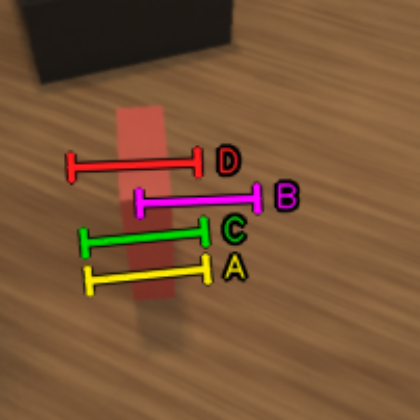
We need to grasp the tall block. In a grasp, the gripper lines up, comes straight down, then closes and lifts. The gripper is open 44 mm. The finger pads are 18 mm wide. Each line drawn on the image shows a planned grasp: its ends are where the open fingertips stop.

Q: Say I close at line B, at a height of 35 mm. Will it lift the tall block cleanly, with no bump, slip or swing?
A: No.
